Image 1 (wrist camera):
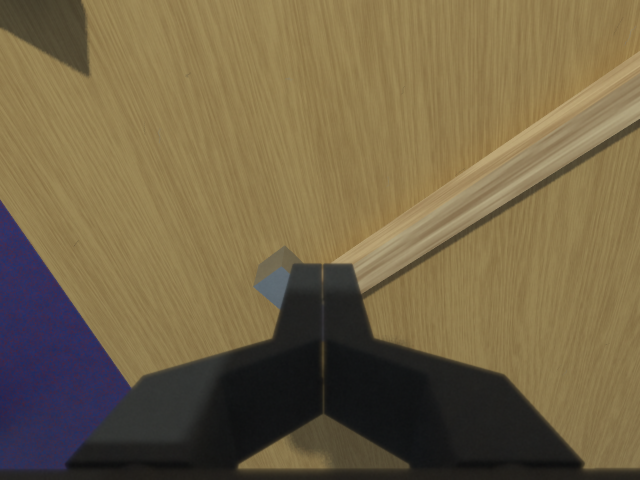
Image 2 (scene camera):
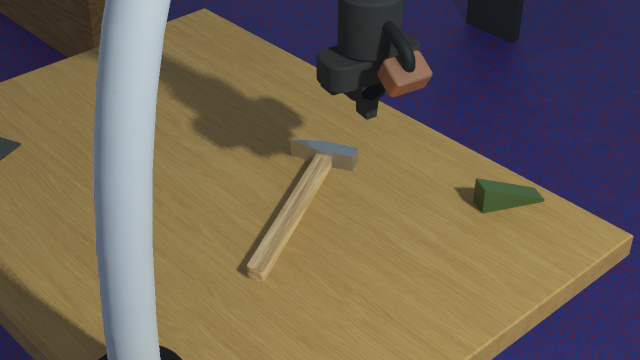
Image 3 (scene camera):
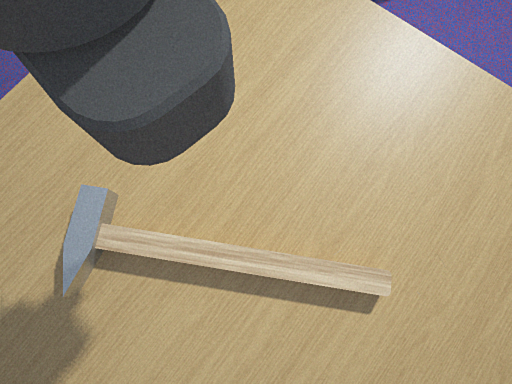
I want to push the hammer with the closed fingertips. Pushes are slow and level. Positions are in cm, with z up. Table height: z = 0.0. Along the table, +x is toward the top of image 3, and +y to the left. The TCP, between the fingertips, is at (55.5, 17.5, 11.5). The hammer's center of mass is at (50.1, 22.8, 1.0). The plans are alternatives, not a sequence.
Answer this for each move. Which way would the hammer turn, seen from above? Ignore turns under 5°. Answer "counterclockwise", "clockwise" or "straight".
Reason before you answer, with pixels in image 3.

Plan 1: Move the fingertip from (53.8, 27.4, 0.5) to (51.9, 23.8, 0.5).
Center of mass: (112, 234)
Path: (62, 189) to (104, 212)
Looking along the push, its line passes 1.1 cm left of the center of mass.
Pushing on the left turns it clockwise.
Answer: clockwise

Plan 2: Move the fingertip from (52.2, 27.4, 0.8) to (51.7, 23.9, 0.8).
Center of mass: (112, 234)
Path: (57, 207) to (101, 214)
Looking along the push, its line passes 1.4 cm left of the center of mass.
Pushing on the left turns it clockwise.
Answer: clockwise
